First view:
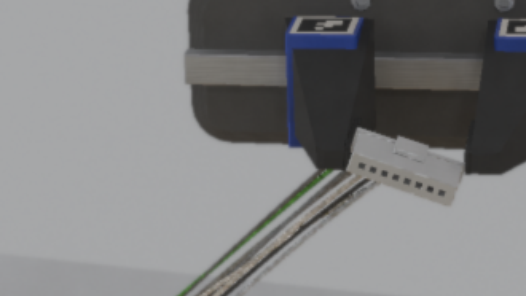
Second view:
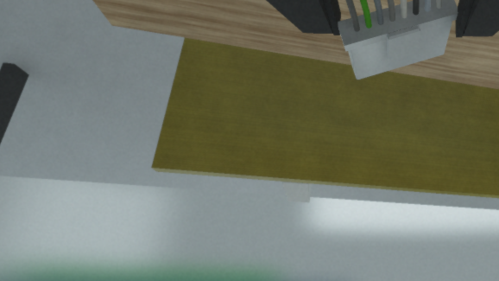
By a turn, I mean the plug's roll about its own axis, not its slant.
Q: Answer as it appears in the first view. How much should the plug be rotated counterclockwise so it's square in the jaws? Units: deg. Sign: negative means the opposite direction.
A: 18.6
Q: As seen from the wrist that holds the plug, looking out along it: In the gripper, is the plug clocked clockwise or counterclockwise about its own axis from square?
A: counterclockwise
